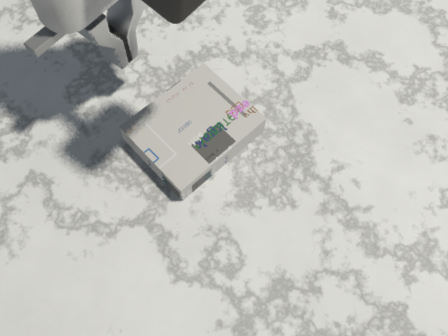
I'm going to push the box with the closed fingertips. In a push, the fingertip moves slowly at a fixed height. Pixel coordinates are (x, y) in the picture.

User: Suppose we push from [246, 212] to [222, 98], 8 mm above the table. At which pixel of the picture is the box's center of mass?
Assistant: [193, 128]

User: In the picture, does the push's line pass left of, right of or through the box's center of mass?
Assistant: Right of it

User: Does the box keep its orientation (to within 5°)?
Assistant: No
